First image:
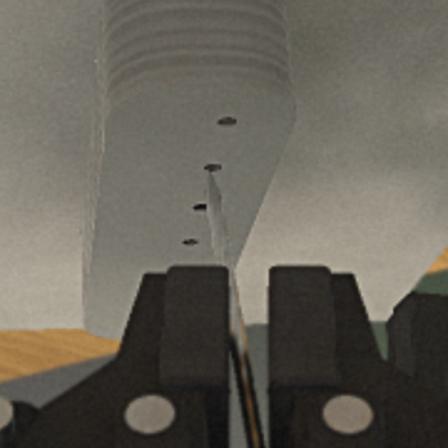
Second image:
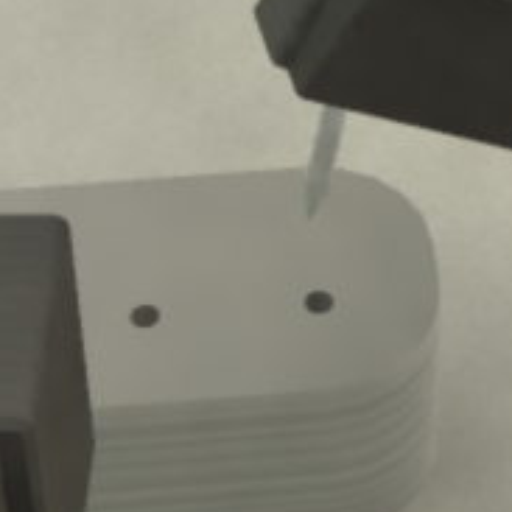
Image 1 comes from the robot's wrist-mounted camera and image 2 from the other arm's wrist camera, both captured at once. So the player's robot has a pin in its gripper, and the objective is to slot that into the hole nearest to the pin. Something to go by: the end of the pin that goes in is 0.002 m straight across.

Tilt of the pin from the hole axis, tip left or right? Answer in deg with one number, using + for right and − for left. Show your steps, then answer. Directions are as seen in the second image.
Tip at (308, 219)
10 mm back along its center line: (328, 133)
If it were straight, that would be at (304, 128)
The difference has a component of 23.8 px right
At about 13.17 px/mm, that's 23.8 / 13.17 = 1.8 mm
Its tail end leans asin(1.8 / 10) = 10° that way, so its tip points left
So: -10

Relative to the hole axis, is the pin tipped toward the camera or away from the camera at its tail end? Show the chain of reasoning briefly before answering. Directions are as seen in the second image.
Tip at (308, 219)
10 mm back along its center line: (328, 133)
If it were straight, that would be at (304, 128)
The difference has a component of 4.8 px toward the camera
At about 9.2 px/mm, that's 4.8 / 9.2 = 0.5 mm
Its tail end leans asin(0.5 / 10) = 3° that way, so its tip points away from the camera
So: Toward

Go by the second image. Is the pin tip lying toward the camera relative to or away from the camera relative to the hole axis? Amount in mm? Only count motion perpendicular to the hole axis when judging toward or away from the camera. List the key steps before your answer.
The second image: tip at (308, 219), hole at (319, 302)
The first image: tip at (208, 172), hole at (227, 121)
Let g be the gap along the axis, d the offset away from the second image's camera, and s the offset to the right in the second image
s ≈ -0.6 mm
In the second image it looks 6.5 mm out along the axis: 0.66 g + 0.75 d = 6.5
In the first image it looks 6.1 mm out along the axis: 0.89 g - 0.1 d - 0.44 s = 6.1
Solving: g = 6.9 mm, d = 2.6 mm
So: 2.6 mm away
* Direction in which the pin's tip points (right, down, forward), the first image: [-0.16, -0.81, 0.57]
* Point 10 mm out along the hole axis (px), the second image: (316, 215)
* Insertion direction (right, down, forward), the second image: [0.00, 0.75, 0.66]
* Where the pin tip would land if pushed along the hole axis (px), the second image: (310, 277)
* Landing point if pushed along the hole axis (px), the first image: (205, 123)
